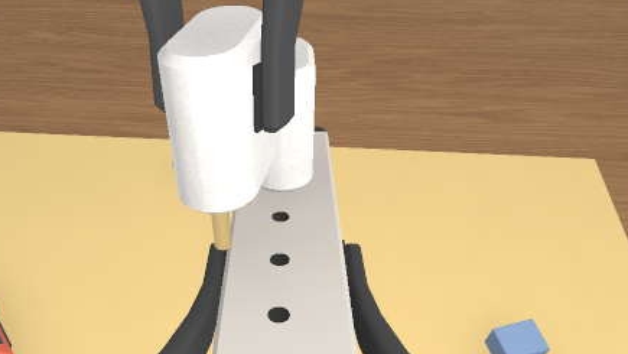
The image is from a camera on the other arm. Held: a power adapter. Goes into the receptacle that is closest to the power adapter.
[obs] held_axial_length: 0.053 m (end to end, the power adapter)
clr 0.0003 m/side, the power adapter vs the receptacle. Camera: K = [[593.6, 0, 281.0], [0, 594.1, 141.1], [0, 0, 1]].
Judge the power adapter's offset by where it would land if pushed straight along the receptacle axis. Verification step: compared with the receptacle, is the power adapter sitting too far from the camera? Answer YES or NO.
YES
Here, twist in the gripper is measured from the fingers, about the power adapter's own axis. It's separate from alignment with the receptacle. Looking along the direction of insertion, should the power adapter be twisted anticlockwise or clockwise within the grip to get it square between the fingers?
clockwise
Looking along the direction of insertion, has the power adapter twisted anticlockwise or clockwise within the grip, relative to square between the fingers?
anticlockwise
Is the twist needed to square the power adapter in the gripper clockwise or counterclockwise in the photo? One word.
clockwise
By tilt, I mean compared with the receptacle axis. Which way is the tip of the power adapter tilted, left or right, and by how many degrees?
Right, 2.3 degrees
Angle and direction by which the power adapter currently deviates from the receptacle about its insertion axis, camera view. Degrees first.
12.9° clockwise
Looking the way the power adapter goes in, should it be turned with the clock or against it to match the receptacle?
Against it
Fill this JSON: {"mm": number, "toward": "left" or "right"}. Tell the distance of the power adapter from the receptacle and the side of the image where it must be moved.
{"mm": 11.9, "toward": "right"}
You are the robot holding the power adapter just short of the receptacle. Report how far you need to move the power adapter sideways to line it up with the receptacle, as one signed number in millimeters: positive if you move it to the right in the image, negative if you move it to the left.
+11.9 mm
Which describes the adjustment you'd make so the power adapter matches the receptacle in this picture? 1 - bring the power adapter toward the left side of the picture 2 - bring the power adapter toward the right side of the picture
2
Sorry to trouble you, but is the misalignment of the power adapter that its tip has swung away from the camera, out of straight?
Yes
